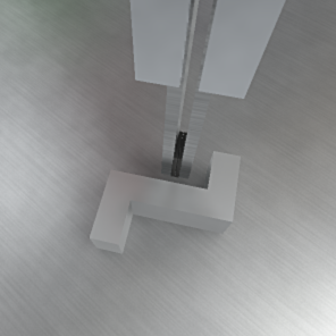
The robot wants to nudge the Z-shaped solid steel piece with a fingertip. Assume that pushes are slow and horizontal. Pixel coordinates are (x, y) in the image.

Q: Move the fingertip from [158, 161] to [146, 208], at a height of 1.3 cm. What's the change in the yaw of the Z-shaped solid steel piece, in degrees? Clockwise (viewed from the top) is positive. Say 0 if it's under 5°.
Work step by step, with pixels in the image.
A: In the image, it goes mostly down.
The center of mass is at [168, 202].
The push's line passes left of the center of mass.
Pushing down, left of the center of mass, turns it counterclockwise.
Answer: -19
